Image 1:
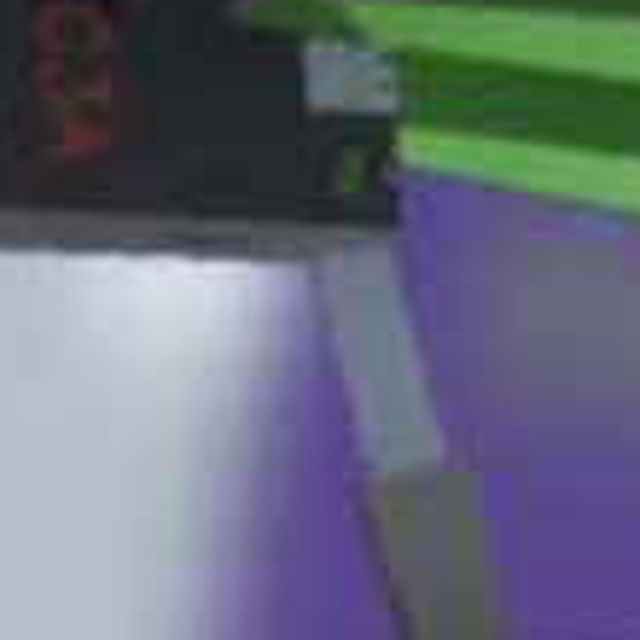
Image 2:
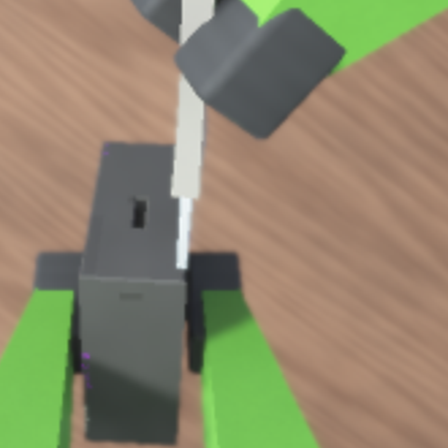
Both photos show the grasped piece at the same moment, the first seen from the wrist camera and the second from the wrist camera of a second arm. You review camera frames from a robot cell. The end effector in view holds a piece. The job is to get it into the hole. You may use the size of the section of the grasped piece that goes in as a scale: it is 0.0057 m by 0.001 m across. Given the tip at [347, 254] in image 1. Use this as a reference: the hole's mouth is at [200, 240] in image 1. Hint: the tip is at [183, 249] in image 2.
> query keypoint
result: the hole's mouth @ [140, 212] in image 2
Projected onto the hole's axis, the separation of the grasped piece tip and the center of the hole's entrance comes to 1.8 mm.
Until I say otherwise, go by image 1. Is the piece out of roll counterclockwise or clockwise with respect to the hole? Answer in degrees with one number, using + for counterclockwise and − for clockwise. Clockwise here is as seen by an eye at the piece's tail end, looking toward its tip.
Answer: -5
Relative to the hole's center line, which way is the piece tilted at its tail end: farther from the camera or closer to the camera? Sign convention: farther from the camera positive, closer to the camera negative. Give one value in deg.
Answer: 3
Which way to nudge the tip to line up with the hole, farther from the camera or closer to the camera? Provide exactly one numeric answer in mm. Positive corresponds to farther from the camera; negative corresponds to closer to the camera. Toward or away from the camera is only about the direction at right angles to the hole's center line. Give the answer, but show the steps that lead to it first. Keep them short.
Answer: Image 1: tip at [347, 254], hole at [200, 240]
Image 2: tip at [183, 249], hole at [140, 212]
Let g be the gap along the axis, d the offset away from image 1's camera, and s the offset to the right in image 1
s ≈ 10.2 mm
In image 1 it looks 0.9 mm out along the axis: 0.97 g + 0.23 d - 0.01 s = 0.9
In image 2 it looks 5.2 mm across the axis (right is positive): -0.98 d + 0.2 s = 5.2
Solving: g = 1.8 mm, d = -3.2 mm
Final answer: 3.2
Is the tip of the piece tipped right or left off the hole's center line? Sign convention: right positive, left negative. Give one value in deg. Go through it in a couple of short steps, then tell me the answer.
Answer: Tip at [347, 254]
20 mm back along its center line: [426, 534]
If it were straight, that would be at [354, 544]
The difference has a component of 73.5 px right
At about 14.64 px/mm, that's 73.5 / 14.64 = 5.0 mm
Its tail end leans asin(5.0 / 20) = 14° that way, so its tip points left
Final answer: -14
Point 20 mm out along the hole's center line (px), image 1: [204, 524]
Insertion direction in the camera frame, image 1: [-0.02, -1.00, 0.09]
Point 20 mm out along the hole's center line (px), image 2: [142, 77]
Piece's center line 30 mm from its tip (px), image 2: [196, 66]
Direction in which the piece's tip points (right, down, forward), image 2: [0.00, 0.66, 0.75]
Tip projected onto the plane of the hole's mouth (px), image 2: [183, 260]
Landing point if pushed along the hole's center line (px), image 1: [347, 228]
